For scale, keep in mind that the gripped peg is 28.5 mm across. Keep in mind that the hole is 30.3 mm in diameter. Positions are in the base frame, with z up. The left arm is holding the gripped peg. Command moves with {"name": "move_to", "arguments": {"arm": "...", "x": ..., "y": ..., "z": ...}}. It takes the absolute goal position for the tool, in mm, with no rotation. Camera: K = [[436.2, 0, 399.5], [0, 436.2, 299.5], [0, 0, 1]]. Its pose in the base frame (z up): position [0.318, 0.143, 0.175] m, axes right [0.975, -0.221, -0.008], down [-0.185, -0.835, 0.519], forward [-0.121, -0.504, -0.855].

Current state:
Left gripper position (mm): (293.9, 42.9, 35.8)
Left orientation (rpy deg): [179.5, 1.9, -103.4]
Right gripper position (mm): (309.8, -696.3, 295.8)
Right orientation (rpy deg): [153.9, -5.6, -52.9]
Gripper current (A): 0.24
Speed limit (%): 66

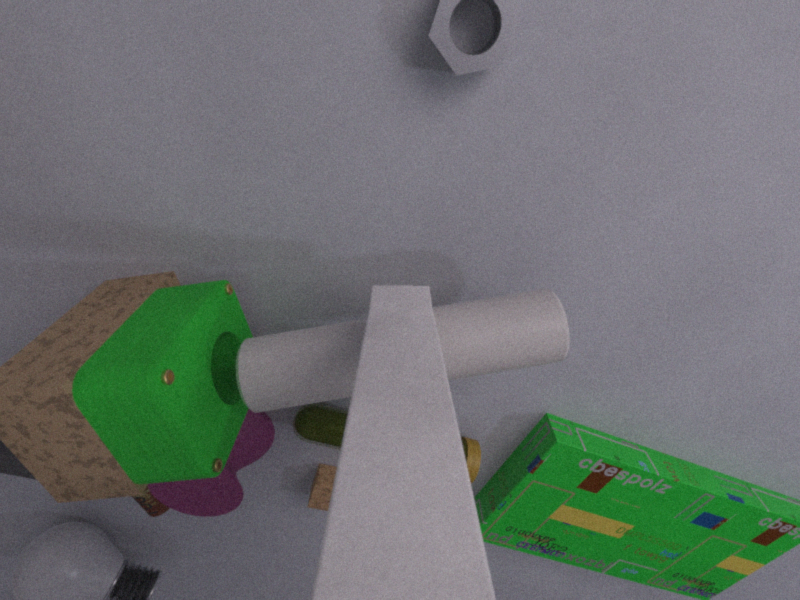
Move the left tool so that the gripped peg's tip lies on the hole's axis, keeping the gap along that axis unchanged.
{"name": "move_to", "arguments": {"arm": "left", "x": 293.6, "y": 39.3, "z": 24.7}}

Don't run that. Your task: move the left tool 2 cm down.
{"name": "move_to", "arguments": {"arm": "left", "x": 293.9, "y": 42.9, "z": 15.8}}
